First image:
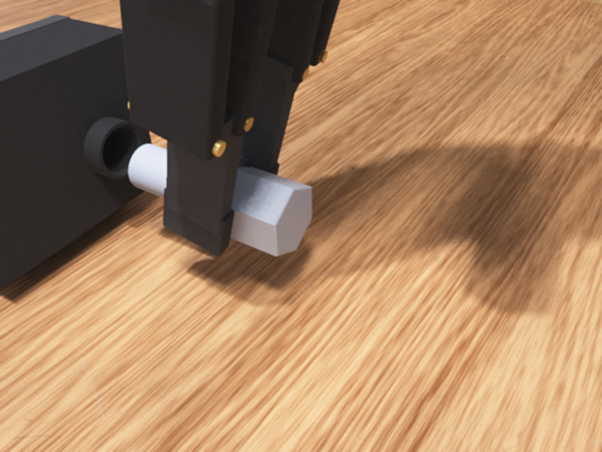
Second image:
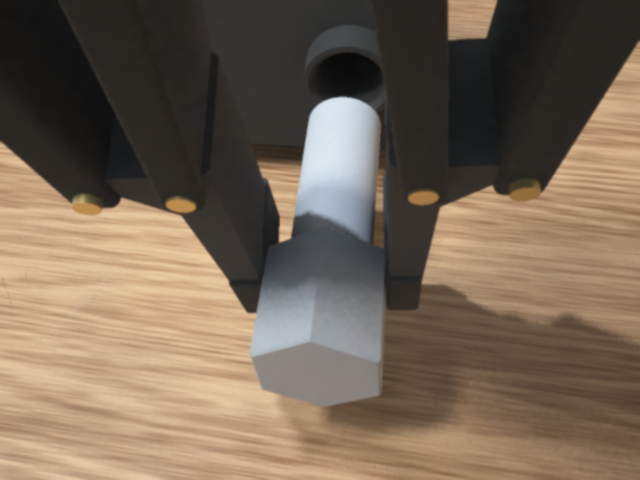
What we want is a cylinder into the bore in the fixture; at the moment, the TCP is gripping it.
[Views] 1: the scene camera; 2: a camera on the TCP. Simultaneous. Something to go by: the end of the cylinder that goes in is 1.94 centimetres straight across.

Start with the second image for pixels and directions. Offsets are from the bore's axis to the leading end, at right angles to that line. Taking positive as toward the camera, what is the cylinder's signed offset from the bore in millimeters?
-3.9 mm
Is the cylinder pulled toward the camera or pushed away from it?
pushed
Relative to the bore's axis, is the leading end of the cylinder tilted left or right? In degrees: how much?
0 degrees
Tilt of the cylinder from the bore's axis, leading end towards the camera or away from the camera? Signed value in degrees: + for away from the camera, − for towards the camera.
-1
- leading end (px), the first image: x=145, y=166
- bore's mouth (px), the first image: x=123, y=150
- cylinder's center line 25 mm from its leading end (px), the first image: x=190, y=182
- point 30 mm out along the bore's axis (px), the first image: x=175, y=168
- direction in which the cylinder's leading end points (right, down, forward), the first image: [-0.85, -0.32, 0.41]
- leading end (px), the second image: x=344, y=125
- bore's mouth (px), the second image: x=348, y=85
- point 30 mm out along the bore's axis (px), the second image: x=339, y=161
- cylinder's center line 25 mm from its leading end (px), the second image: x=337, y=194
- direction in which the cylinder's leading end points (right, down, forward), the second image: [0.09, -0.79, 0.61]
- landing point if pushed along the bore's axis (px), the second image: x=347, y=96
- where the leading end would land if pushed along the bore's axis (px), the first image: x=124, y=159
